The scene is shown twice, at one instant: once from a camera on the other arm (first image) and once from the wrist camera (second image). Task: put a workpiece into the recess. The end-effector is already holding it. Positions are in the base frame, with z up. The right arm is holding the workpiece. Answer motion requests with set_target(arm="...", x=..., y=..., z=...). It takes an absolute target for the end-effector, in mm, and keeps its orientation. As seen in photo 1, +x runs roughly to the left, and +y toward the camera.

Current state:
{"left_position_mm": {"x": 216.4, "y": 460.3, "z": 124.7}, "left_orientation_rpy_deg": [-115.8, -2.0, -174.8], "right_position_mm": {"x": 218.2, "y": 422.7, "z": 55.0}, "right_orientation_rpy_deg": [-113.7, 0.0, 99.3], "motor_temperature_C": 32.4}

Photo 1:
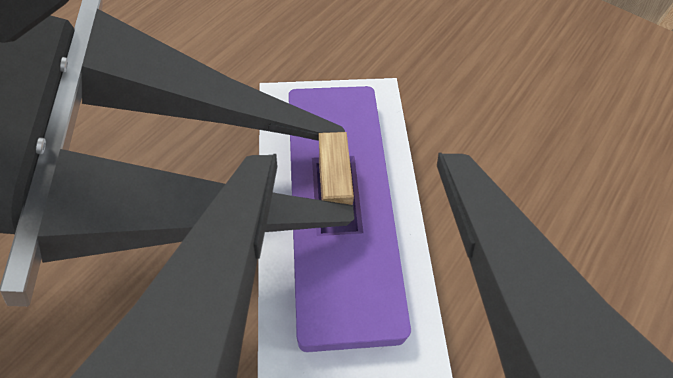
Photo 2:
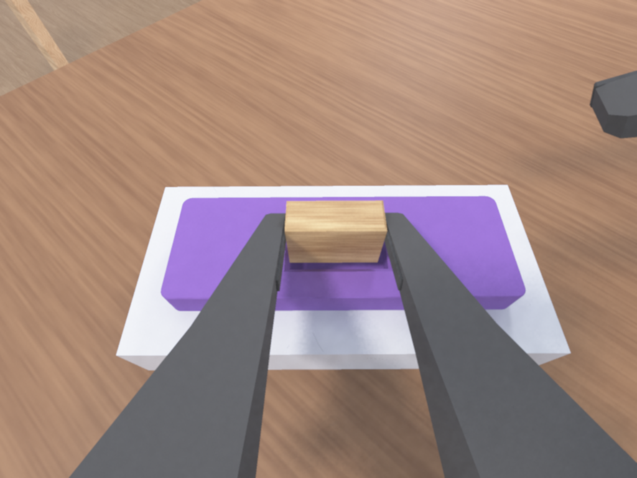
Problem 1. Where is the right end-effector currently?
{"x": 218.2, "y": 422.7, "z": 55.0}
